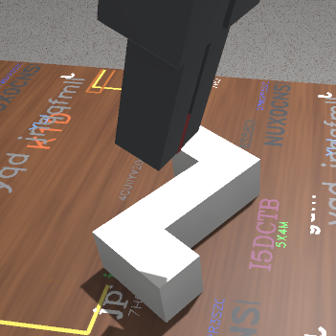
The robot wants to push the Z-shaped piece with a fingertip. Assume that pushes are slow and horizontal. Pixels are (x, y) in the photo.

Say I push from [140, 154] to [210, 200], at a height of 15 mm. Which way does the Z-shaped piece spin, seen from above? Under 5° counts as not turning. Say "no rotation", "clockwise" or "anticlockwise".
clockwise
